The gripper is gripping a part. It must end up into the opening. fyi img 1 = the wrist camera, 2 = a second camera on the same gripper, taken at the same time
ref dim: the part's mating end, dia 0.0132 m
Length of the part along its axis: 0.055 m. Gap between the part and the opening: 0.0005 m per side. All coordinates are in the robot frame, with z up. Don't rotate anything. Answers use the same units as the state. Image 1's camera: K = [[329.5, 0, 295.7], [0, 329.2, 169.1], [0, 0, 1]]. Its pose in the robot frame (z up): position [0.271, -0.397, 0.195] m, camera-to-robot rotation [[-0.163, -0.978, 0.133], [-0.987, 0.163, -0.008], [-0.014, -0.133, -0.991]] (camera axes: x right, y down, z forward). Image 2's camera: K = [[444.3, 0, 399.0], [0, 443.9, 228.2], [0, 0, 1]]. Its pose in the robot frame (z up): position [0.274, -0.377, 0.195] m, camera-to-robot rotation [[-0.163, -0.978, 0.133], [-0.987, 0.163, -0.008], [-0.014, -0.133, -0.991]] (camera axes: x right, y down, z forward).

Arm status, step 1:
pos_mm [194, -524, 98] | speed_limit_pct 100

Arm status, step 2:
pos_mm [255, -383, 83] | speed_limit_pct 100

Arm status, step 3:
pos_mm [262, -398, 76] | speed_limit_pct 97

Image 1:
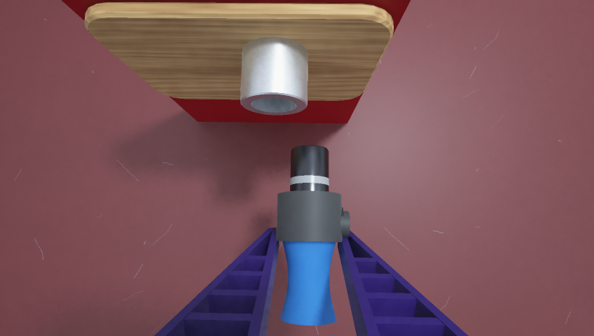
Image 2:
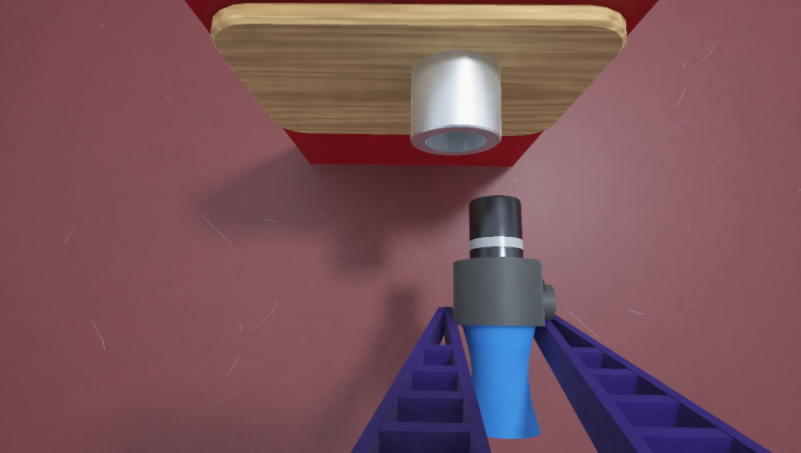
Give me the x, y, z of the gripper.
[262, -398, 76]

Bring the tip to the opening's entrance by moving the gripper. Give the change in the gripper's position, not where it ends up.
[13, 10, 14]

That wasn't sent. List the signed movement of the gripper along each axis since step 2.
[7, -15, -7]
